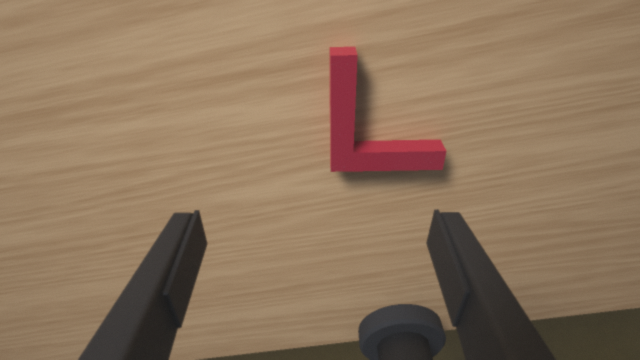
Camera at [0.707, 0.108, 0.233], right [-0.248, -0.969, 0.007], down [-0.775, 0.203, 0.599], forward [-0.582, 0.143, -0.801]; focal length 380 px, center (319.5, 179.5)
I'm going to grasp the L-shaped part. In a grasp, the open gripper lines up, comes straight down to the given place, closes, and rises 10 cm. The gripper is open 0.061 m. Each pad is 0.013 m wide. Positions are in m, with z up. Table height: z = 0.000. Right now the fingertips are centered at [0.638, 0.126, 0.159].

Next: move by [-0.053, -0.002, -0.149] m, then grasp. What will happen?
It's held firmly, and lifts cleanly.

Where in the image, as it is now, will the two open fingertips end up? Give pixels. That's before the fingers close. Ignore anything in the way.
[293, 126] and [385, 125]

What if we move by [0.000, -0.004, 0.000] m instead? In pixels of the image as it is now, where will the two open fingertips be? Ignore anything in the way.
[216, 223] and [444, 222]

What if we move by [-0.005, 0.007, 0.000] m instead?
[187, 244] and [405, 243]

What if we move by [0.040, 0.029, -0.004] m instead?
[18, 116] and [285, 116]

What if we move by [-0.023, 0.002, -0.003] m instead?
[230, 273] and [426, 273]

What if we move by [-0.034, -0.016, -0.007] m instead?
[297, 274] and [480, 274]

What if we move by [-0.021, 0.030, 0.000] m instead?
[143, 291] and [338, 290]
